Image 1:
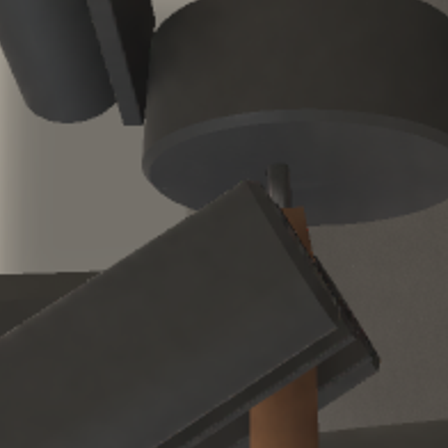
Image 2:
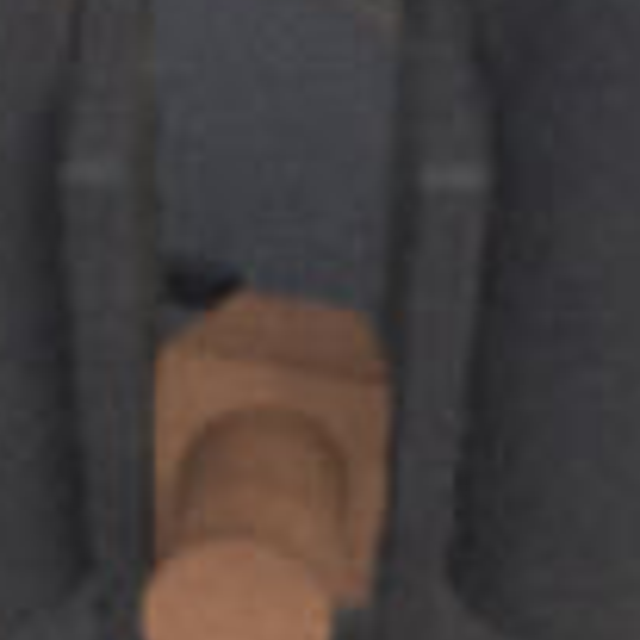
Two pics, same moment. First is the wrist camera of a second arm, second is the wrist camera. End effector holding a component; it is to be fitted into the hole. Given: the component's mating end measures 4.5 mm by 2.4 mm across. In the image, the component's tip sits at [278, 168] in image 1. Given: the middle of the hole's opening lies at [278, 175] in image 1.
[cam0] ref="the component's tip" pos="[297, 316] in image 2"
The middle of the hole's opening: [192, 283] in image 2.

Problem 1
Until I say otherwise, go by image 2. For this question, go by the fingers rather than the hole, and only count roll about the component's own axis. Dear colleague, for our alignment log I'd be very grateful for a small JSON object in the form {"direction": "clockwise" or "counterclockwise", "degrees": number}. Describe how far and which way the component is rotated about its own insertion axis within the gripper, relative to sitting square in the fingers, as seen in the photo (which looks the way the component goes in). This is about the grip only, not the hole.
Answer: {"direction": "clockwise", "degrees": 9}

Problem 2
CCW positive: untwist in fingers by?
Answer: +9°

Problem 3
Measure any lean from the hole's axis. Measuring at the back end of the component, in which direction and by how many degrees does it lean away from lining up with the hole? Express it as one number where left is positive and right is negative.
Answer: +4°

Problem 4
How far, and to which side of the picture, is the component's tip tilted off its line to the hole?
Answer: 4° to the right

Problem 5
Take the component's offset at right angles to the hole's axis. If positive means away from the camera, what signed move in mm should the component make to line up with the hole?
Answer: -1 mm

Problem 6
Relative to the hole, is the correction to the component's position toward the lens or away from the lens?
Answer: Toward the lens

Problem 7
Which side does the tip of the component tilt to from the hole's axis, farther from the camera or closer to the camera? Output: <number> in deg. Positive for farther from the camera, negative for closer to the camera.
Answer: -1
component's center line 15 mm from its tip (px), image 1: [281, 306]
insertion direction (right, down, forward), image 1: [0.00, -0.91, 0.42]
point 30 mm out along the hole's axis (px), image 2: [166, 542]
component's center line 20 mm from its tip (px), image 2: [263, 487]
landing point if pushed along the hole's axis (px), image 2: [297, 308]
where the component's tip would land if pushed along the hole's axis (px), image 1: [279, 159]

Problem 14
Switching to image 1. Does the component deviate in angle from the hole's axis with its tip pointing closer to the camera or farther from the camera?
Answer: closer

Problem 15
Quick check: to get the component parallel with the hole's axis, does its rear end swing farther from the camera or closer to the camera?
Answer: closer
